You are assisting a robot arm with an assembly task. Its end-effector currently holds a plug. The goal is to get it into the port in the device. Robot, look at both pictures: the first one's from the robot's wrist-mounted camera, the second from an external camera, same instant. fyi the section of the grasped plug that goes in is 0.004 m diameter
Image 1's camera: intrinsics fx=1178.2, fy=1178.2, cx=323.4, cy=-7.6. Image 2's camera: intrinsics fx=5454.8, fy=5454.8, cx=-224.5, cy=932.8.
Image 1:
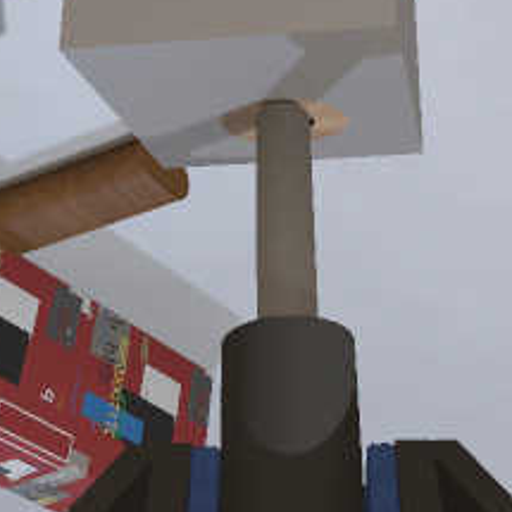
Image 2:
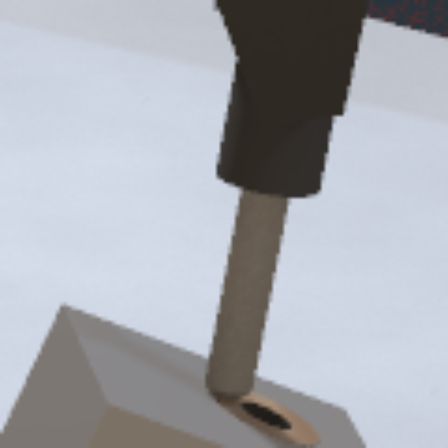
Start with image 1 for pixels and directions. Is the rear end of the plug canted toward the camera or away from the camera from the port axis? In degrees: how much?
toward, 15°
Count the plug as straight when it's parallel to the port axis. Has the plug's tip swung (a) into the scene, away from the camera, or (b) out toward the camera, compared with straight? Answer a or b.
a
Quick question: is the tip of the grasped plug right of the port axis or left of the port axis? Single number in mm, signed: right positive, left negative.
-0.2
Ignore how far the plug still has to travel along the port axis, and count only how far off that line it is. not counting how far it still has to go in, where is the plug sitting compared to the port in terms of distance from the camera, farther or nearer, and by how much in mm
nearer, 3.7 mm
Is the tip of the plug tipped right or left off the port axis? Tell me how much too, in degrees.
left, 1°
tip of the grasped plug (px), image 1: (282, 111)
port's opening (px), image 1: (284, 122)
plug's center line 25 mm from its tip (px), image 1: (290, 455)
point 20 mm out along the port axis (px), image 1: (285, 394)
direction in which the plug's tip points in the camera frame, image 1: [-0.04, -0.76, 0.65]
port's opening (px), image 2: (265, 415)
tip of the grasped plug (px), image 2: (227, 393)
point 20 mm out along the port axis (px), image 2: (371, 199)
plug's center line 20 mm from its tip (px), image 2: (272, 157)
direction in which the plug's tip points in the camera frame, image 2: [-0.15, 0.91, 0.38]
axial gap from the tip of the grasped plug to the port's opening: 0.5 mm
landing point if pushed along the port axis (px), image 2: (224, 398)
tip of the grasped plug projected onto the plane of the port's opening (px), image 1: (282, 105)
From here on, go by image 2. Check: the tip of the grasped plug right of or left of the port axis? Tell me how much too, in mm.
left, 3.6 mm
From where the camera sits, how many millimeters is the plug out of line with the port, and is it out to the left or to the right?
3.6 mm, to the left
